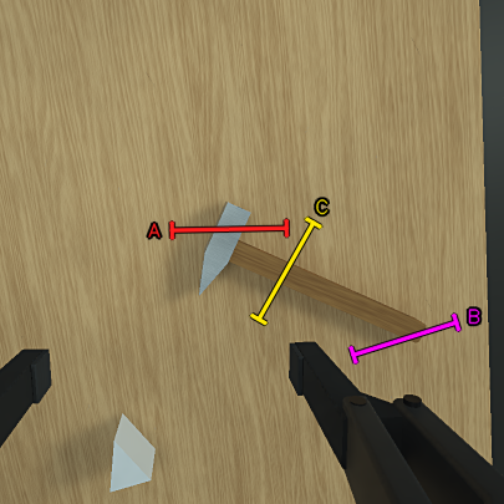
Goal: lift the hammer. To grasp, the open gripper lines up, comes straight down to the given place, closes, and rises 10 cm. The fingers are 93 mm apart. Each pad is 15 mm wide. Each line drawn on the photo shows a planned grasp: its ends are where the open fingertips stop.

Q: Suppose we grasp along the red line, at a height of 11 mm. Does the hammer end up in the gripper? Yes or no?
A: Yes
